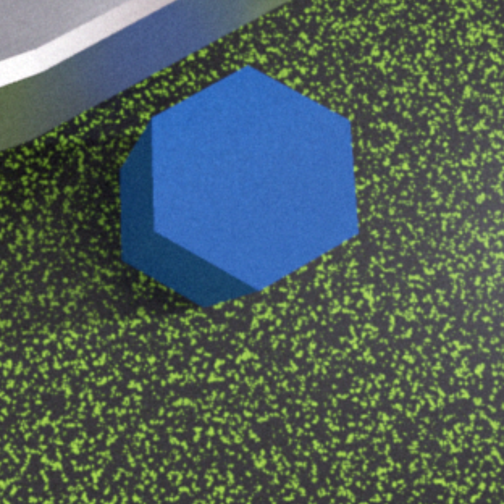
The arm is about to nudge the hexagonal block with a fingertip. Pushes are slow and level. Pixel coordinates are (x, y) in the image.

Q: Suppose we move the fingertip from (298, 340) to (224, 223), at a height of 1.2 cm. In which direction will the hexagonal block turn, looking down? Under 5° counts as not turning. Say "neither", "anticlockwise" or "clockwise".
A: neither
